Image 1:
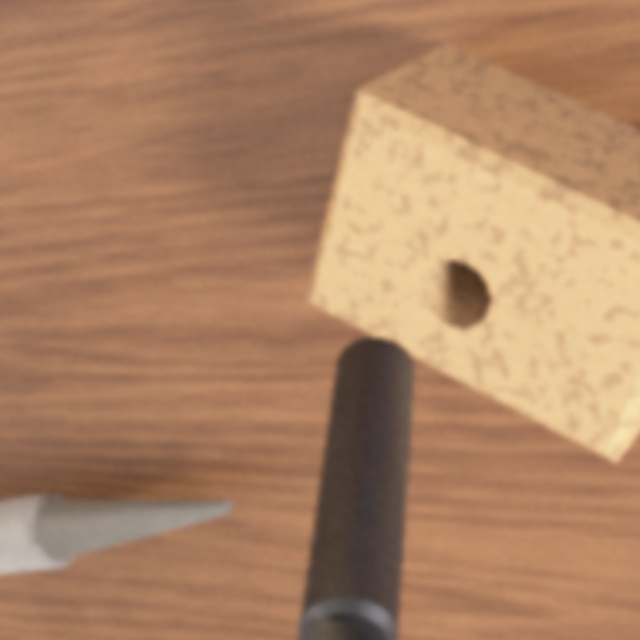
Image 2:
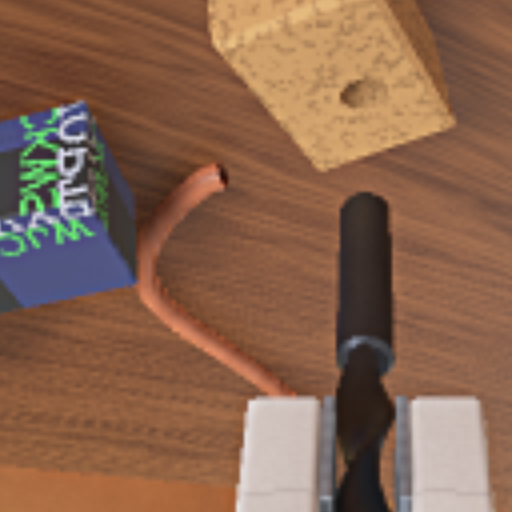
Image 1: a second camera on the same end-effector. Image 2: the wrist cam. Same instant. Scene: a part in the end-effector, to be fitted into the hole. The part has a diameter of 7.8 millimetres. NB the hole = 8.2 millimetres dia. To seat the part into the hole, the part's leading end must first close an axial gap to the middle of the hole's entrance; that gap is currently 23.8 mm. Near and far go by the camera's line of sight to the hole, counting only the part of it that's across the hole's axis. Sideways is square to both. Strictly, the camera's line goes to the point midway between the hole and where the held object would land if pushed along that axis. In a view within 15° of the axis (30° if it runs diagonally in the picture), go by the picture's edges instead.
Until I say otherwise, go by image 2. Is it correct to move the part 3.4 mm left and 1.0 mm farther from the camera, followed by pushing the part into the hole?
Not yet. That move goes the wrong way. Swing the part's tail end 5 degrees right and 26 degrees farther from the camera, pivoting on its leading end. Shift the part 3.4 mm right and 1.0 mm farther from the camera. Then slide it straight in.
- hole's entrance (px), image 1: (457,294)
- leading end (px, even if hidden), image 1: (376,365)
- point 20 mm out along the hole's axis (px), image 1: (372,366)
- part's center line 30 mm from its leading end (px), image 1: (353,579)
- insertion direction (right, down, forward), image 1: [0.50, -0.49, 0.71]
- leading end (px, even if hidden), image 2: (365,210)
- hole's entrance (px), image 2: (364,94)
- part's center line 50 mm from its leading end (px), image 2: (365,435)
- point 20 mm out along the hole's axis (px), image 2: (383,190)
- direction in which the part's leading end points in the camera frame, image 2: [0.00, -0.74, 0.67]
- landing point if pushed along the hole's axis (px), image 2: (344,94)
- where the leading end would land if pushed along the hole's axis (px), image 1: (479,279)
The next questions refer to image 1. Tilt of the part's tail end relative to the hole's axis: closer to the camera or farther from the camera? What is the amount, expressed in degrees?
closer, 12 degrees
